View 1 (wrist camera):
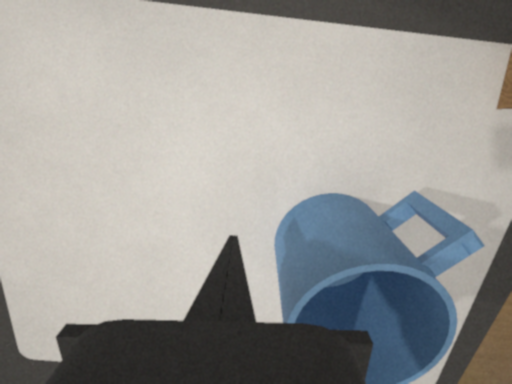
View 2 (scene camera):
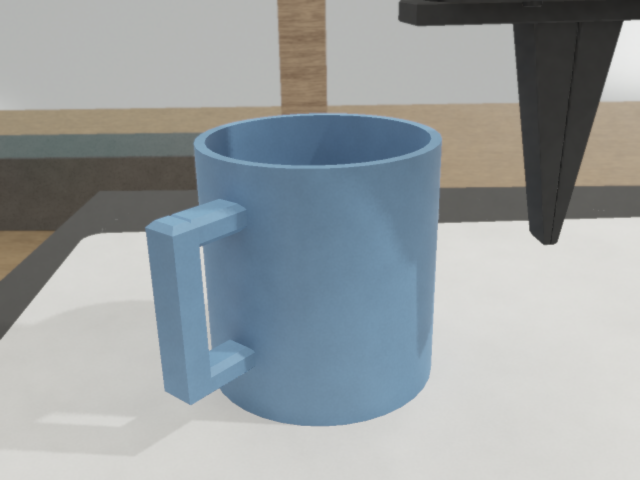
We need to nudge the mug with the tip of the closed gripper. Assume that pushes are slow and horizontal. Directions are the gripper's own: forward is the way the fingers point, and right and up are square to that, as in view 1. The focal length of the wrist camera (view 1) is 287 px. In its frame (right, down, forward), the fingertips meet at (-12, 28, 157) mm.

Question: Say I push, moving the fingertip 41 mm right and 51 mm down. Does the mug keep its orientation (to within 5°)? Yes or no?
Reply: No
